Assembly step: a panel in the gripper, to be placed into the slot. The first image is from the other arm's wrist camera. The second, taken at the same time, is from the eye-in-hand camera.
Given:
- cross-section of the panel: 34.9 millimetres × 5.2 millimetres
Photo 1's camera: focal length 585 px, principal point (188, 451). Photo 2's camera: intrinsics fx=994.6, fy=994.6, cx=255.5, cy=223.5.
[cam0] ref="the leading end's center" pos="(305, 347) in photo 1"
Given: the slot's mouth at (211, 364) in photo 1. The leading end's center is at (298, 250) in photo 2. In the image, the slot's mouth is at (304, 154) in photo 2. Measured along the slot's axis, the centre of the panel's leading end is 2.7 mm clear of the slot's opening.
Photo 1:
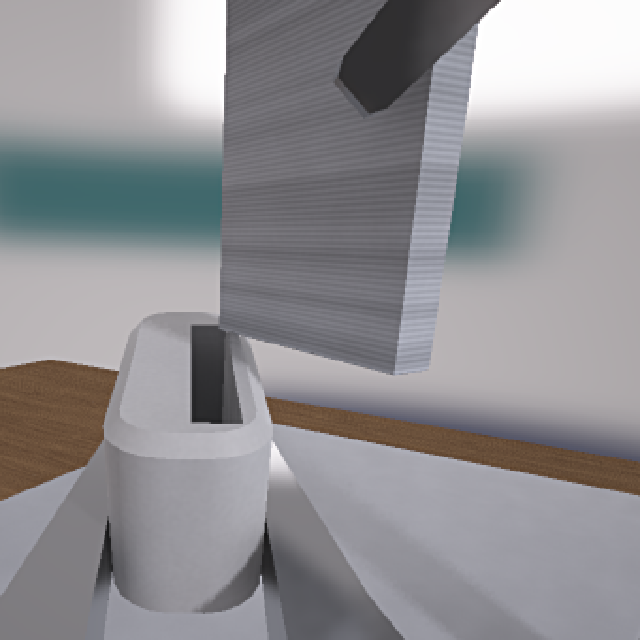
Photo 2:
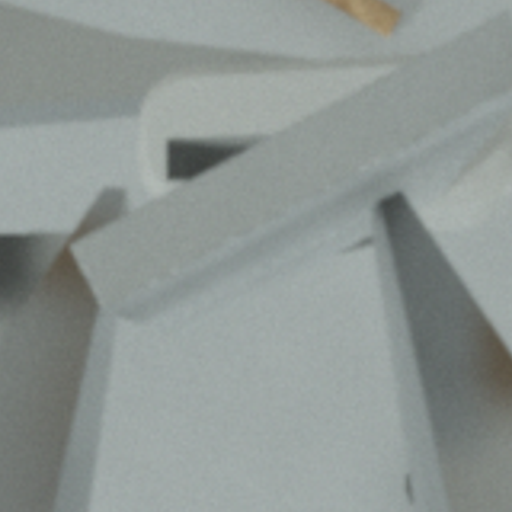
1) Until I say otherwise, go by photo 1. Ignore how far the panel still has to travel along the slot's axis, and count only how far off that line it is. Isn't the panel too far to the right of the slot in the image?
Yes
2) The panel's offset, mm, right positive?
12.1 mm
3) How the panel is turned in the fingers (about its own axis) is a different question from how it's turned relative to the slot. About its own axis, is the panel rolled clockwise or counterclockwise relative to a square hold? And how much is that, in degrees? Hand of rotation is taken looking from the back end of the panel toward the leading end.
28.4° counterclockwise
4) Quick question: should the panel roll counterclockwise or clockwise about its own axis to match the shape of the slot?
clockwise
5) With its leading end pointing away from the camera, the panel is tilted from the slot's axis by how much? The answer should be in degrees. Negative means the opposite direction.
-8.6
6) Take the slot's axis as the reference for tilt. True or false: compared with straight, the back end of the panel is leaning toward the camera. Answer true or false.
false
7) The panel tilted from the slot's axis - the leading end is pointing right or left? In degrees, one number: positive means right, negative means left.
1.5
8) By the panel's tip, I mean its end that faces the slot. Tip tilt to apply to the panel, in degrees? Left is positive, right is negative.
+1.5°
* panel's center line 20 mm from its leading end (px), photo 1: (318, 178)
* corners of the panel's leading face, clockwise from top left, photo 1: (219, 330), (247, 327), (428, 370), (394, 375)
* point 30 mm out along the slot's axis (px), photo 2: (262, 87)
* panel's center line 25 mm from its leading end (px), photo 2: (302, 216)
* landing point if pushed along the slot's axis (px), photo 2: (301, 252)
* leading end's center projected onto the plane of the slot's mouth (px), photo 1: (303, 366)
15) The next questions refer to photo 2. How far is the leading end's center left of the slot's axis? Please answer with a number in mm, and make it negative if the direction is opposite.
0.4
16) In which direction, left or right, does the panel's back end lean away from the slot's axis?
right
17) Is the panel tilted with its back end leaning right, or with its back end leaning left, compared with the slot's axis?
right
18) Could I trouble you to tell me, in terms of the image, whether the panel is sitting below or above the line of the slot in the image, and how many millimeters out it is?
Below, 12.2 mm
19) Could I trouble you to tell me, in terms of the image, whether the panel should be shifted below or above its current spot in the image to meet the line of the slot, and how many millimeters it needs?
Above, 12.2 mm
